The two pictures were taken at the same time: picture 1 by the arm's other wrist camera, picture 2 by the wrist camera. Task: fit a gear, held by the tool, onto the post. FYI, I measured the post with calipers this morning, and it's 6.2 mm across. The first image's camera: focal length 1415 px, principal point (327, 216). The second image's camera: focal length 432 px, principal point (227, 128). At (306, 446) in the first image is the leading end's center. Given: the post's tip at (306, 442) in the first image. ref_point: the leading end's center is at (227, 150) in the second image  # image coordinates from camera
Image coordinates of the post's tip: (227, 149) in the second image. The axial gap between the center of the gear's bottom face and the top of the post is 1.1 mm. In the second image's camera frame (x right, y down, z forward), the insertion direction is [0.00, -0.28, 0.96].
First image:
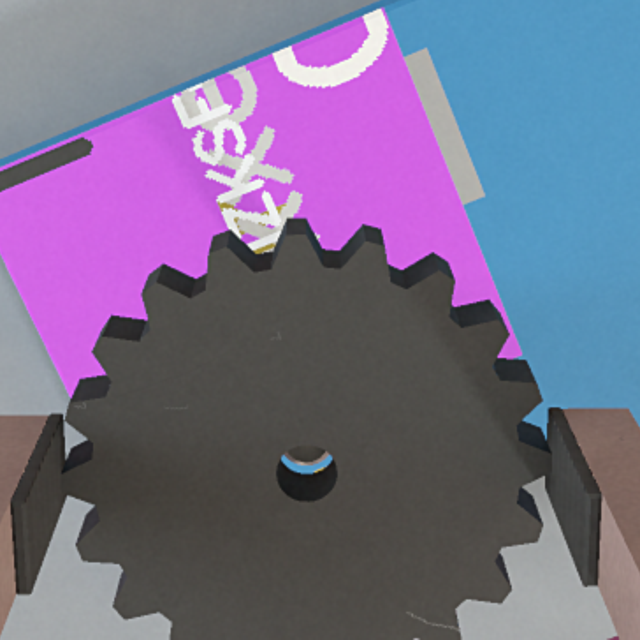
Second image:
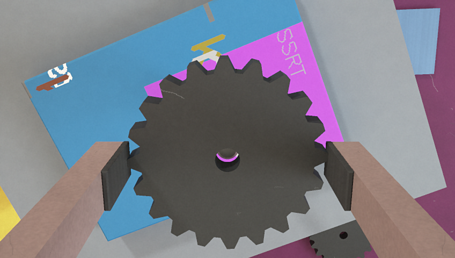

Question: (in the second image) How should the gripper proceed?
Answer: It's lined up and straight, so push it straight on.
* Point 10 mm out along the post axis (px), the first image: (306, 480)
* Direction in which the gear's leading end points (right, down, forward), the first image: [-0.01, -0.24, 0.97]
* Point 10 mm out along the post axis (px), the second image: (227, 162)
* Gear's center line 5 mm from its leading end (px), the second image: (227, 157)
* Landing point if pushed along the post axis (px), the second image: (227, 149)
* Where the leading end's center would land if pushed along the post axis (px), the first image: (306, 442)
